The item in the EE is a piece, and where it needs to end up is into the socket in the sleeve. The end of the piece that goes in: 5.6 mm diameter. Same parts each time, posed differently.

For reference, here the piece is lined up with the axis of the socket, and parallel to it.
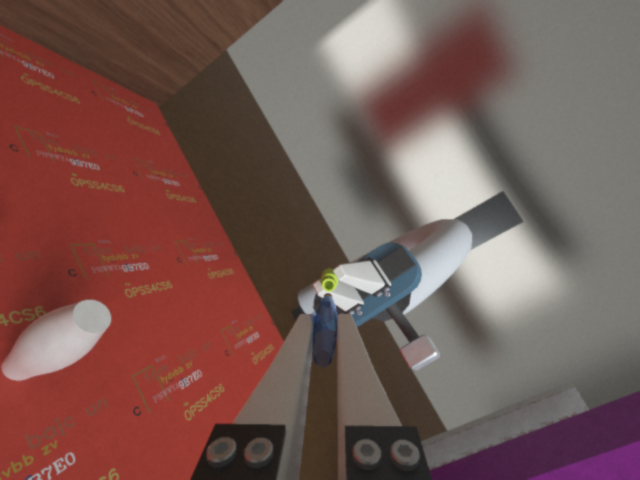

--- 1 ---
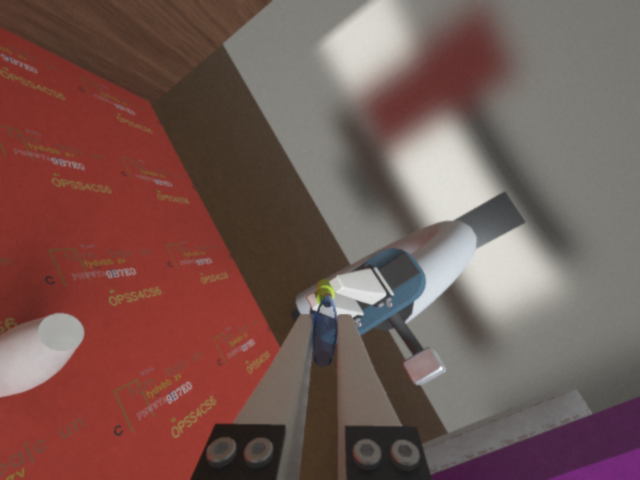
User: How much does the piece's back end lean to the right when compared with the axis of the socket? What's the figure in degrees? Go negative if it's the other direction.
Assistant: 0
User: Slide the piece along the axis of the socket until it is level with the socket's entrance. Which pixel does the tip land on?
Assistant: [327, 297]
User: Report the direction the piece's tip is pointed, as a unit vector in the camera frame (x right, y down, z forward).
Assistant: [0.02, -0.14, 0.99]
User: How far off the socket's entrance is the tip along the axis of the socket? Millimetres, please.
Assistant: 0 mm

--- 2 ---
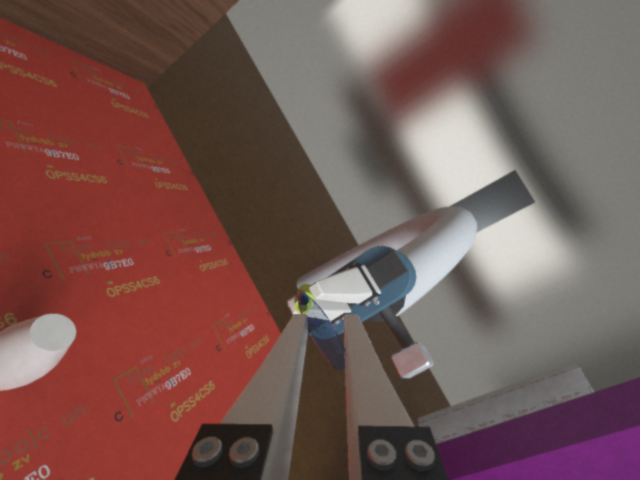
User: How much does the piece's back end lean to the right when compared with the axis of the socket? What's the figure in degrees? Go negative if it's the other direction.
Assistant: 19
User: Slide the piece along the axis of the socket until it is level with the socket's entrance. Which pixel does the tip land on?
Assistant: [300, 292]
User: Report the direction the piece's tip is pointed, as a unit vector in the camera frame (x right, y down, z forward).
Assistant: [-0.30, -0.20, 0.93]
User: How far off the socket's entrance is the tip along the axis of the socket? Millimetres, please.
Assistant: 2 mm

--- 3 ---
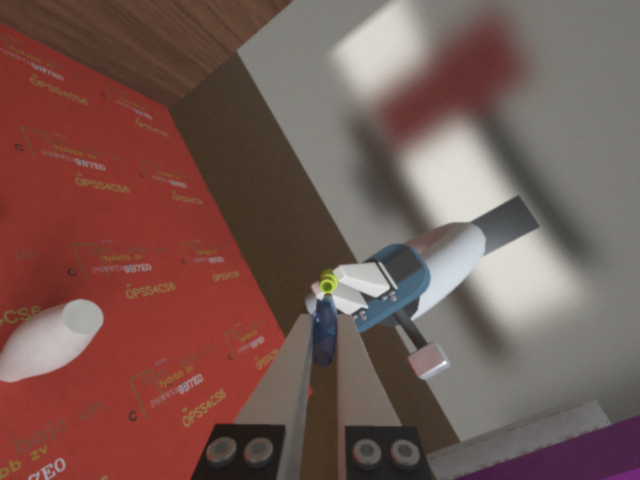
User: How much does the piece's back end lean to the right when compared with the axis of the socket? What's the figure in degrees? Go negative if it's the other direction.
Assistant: 2
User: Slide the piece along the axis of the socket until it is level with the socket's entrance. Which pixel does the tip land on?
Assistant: [329, 292]
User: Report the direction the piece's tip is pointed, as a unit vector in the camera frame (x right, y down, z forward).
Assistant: [0.02, -0.14, 0.99]
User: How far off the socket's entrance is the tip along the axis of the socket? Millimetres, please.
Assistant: 10 mm

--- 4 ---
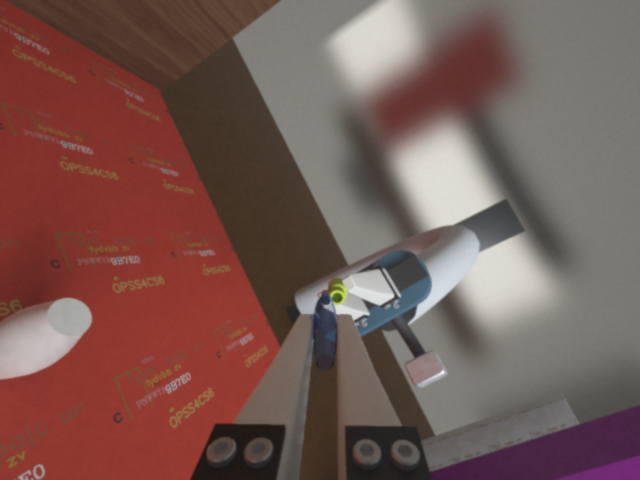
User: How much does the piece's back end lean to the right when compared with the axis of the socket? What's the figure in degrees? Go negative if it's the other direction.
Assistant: 2
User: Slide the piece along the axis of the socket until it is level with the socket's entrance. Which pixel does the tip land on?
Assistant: [326, 293]
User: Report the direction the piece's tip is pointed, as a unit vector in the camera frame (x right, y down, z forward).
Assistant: [0.00, -0.19, 0.98]
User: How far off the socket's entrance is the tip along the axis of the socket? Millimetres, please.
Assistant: 1 mm
